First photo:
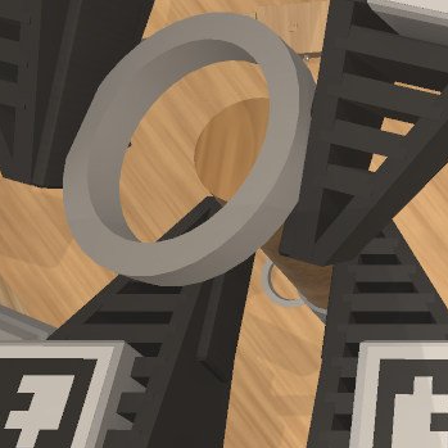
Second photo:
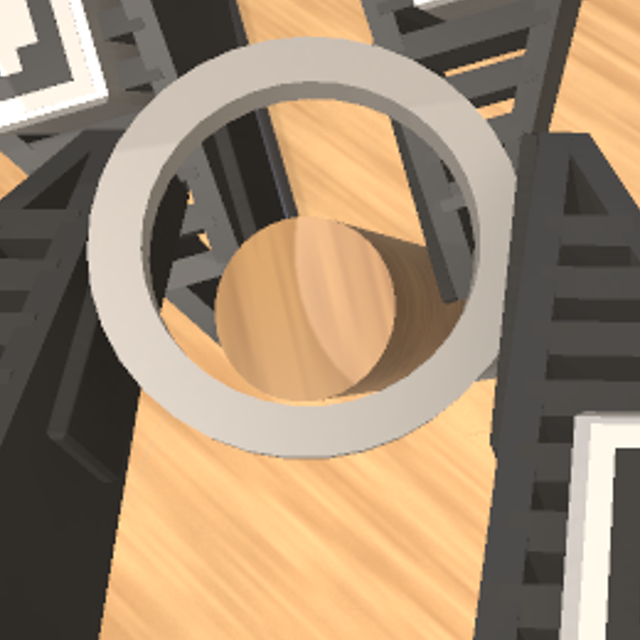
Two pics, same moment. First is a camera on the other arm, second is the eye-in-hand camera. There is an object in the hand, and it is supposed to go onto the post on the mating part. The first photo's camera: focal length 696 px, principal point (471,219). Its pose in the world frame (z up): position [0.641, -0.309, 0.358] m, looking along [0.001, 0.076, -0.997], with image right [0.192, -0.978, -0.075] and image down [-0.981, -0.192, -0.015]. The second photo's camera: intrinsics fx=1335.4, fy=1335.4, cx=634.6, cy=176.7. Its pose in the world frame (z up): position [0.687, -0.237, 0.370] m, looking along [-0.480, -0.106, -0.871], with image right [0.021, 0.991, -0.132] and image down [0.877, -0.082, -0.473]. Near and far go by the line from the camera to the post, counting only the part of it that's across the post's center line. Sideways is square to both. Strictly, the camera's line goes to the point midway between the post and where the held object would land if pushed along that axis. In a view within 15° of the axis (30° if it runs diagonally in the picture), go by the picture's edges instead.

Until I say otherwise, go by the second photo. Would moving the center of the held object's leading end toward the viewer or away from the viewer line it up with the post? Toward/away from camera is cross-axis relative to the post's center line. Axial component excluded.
Away
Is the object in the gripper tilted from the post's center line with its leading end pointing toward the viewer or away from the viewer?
Away
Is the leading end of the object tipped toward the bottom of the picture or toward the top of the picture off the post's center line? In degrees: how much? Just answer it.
9° down
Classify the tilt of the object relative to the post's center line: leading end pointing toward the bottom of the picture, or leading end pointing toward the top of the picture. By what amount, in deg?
9° down
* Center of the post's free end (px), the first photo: (253,149)
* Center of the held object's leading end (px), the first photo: (203,153)
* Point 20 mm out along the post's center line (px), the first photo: (186,48)
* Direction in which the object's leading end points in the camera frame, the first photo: [0.34, 0.33, 0.88]
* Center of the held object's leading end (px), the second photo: (316,250)
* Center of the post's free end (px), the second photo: (304,308)
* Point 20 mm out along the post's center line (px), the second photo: (203,302)
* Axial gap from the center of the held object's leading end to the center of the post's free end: 5 mm
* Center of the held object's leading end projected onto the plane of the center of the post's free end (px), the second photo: (337,254)
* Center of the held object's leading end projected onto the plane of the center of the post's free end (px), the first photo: (220,174)
